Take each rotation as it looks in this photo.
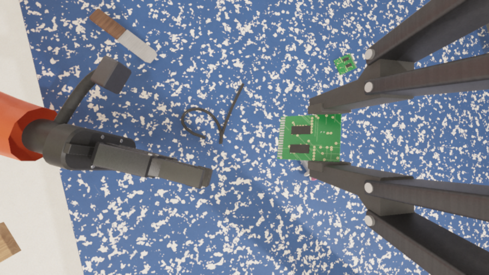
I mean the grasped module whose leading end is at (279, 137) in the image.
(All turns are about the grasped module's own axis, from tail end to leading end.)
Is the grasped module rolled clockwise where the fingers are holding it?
yes
